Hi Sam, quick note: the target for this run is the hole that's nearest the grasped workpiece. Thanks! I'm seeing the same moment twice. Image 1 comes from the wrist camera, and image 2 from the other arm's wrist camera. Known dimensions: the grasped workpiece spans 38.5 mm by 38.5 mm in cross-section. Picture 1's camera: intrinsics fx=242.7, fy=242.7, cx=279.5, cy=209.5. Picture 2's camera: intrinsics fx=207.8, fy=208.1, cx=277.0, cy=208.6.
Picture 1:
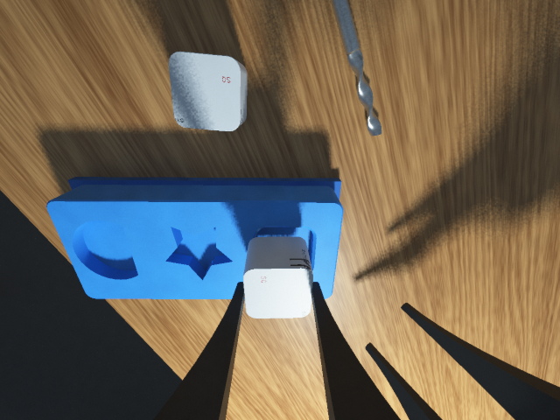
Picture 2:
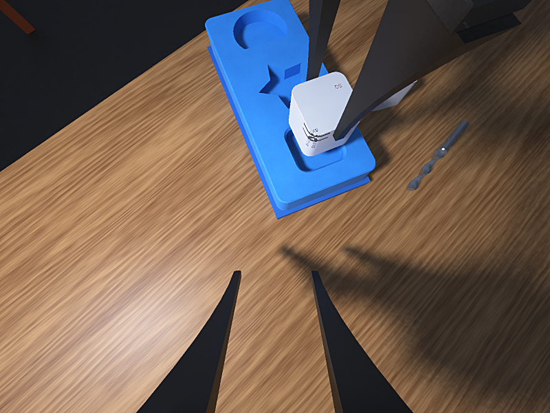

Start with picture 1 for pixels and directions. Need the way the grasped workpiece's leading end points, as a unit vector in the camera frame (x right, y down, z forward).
[-0.02, -0.45, 0.89]
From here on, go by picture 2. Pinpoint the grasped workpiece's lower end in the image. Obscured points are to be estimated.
[317, 129]
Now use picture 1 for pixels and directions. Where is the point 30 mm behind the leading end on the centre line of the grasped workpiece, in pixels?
[278, 293]
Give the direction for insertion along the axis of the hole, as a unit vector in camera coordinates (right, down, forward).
[0.00, -0.44, 0.90]
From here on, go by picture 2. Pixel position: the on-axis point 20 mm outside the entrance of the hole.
[320, 129]
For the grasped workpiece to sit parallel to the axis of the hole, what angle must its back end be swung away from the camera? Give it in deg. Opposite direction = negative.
+1.4
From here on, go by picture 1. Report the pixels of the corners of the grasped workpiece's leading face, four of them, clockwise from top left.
[247, 236], [307, 236], [304, 281], [250, 282]
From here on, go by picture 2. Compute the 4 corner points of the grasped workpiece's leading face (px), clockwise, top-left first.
[285, 117], [329, 101], [350, 141], [305, 159]
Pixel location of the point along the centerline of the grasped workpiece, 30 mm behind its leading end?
[327, 103]
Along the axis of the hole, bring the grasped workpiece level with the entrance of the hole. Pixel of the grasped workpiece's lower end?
[314, 137]
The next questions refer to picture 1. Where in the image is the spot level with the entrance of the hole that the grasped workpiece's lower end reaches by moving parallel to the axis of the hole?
[277, 250]
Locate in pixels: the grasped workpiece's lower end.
[277, 260]
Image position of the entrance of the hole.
[284, 252]
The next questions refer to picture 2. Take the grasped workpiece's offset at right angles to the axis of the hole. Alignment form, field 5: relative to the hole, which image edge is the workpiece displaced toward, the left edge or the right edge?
Left edge
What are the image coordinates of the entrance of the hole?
[315, 143]
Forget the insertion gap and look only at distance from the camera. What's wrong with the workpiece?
Too far from the camera.
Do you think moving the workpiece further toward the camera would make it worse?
No
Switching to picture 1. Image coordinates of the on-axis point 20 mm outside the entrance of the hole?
[285, 271]
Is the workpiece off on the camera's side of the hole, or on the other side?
the camera's side
